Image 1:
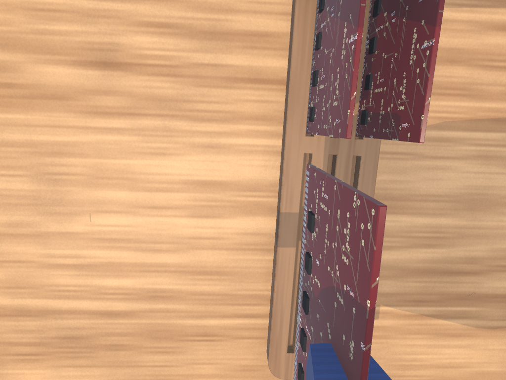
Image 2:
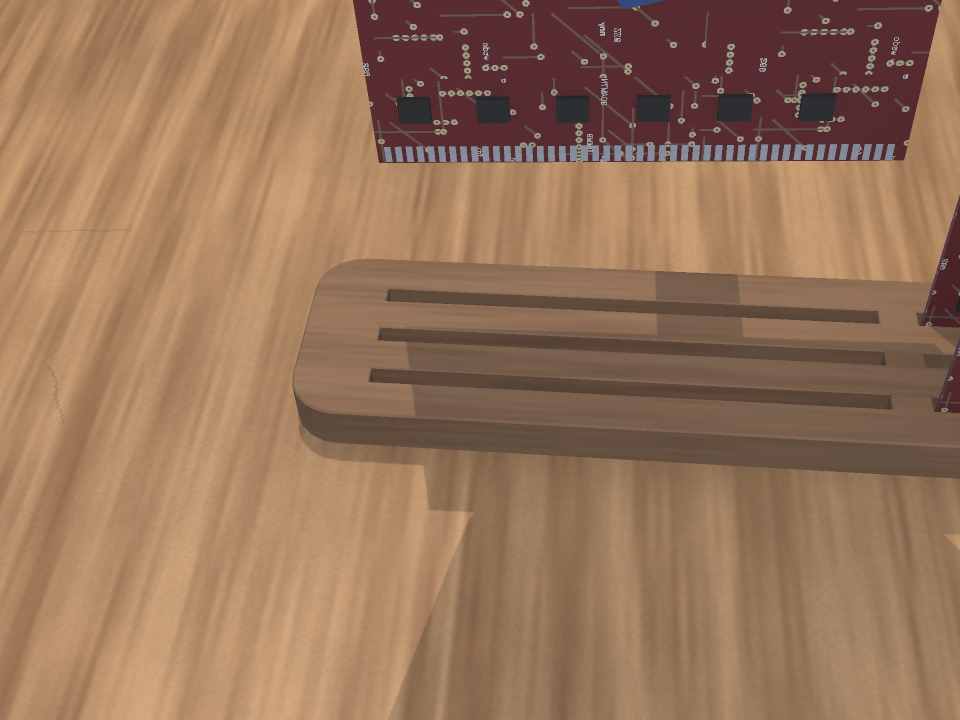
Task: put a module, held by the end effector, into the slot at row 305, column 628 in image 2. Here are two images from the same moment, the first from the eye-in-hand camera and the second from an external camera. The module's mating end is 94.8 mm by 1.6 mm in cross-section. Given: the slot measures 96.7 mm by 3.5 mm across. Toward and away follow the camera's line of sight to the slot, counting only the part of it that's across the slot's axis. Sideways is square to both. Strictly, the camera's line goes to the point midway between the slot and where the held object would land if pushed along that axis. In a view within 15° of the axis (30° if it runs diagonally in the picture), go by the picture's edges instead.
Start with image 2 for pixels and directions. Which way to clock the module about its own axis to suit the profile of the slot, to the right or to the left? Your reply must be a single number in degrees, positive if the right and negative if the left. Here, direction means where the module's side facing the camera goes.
-2

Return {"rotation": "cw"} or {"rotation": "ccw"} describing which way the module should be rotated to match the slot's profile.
{"rotation": "cw"}

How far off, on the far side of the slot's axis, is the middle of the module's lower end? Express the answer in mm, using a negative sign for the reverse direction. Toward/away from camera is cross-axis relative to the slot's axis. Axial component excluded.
5.3
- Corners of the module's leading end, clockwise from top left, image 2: [392, 158], [888, 155], [890, 161], [391, 163]
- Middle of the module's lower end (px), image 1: [300, 291]

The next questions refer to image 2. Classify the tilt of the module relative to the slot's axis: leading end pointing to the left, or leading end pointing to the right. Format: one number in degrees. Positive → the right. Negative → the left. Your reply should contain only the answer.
1

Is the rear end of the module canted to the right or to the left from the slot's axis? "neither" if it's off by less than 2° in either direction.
neither
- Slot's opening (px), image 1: [299, 258]
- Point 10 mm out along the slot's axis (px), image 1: [303, 267]
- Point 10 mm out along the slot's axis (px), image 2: [631, 268]
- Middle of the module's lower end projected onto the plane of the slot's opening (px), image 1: [287, 258]
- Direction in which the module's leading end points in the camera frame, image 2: [0.07, 0.66, 0.75]
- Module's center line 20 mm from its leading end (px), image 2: [639, 68]
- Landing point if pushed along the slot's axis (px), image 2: [628, 286]

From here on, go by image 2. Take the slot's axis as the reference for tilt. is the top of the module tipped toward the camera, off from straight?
yes
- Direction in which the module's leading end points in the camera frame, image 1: [-0.08, -0.21, 0.97]
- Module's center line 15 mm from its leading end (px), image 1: [310, 313]
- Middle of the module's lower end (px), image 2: [636, 159]
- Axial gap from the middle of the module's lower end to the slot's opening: 32.1 mm

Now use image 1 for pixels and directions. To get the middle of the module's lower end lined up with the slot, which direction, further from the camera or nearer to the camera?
Further

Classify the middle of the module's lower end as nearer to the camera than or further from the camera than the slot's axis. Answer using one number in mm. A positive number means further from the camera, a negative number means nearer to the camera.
-2.3
